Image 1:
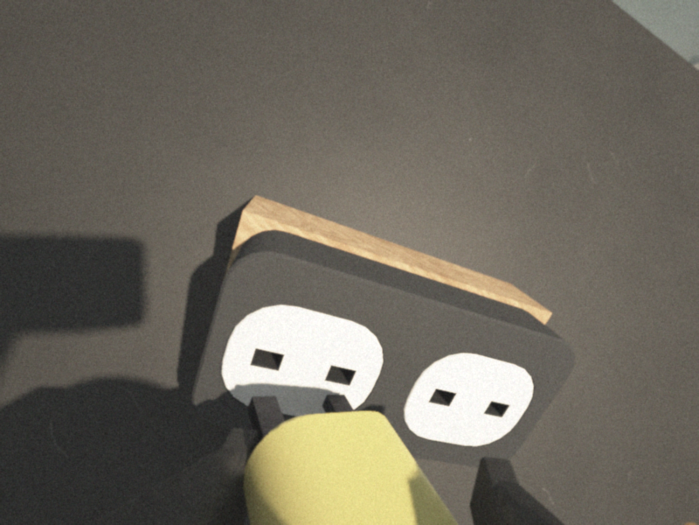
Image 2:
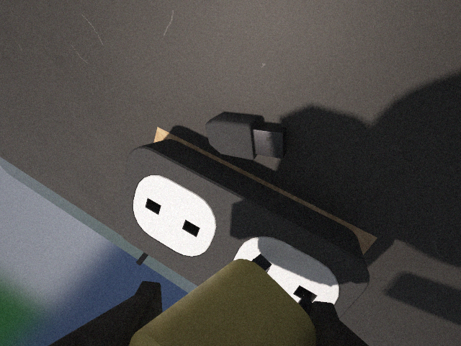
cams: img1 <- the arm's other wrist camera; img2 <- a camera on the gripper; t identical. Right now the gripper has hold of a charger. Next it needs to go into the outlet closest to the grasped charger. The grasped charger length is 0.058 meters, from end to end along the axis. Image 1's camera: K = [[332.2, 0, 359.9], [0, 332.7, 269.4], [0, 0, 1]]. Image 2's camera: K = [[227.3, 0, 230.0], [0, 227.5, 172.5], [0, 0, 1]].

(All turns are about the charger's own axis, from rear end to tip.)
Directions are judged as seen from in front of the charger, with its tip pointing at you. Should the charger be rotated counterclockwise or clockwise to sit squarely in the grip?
Clockwise

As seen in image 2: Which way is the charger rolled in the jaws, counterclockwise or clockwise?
Clockwise

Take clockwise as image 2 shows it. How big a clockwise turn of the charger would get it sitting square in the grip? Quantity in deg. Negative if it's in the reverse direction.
-23

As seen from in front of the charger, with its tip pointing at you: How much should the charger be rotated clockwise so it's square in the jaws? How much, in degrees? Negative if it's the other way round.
23
